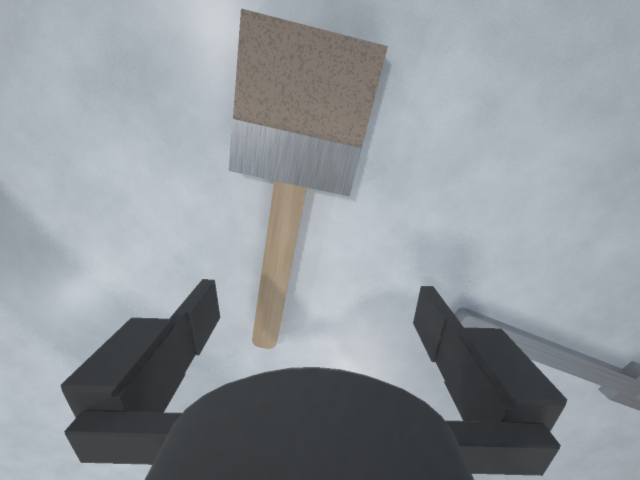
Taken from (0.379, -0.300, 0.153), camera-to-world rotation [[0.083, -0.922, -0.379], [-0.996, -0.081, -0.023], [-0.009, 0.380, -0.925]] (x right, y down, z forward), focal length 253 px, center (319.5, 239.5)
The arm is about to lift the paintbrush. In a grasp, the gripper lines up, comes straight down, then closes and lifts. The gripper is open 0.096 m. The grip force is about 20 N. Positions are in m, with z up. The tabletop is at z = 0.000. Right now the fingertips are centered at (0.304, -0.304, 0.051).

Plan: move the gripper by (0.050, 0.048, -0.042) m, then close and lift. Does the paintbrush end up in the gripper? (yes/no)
no

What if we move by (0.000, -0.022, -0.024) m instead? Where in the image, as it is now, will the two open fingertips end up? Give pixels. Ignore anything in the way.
(272, 276) and (439, 281)

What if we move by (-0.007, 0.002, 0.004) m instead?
(211, 315) and (411, 321)

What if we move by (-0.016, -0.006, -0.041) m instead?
(253, 282) and (398, 286)

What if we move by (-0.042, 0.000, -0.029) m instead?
(240, 325) and (386, 330)
